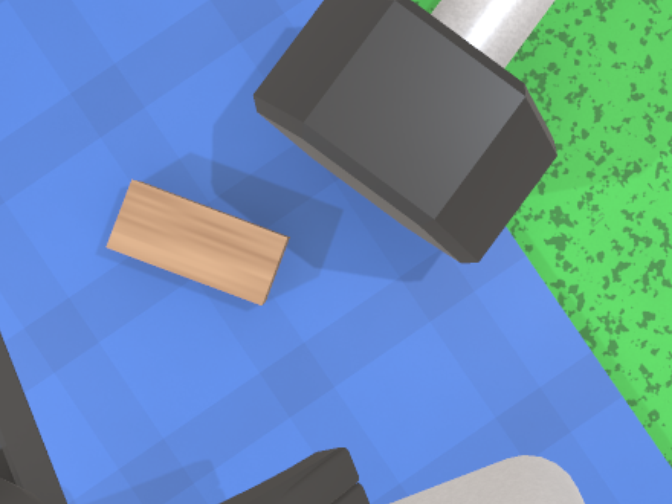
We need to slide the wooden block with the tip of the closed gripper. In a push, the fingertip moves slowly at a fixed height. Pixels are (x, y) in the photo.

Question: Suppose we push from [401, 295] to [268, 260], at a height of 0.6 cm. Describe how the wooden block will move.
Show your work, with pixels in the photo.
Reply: In the photo, it goes mostly left.
The center of mass is at [200, 242].
The push's line passes through the center of mass.
Pushing left, through the center of mass, slides it with almost no turn.
Answer: It slides along with almost no turn.
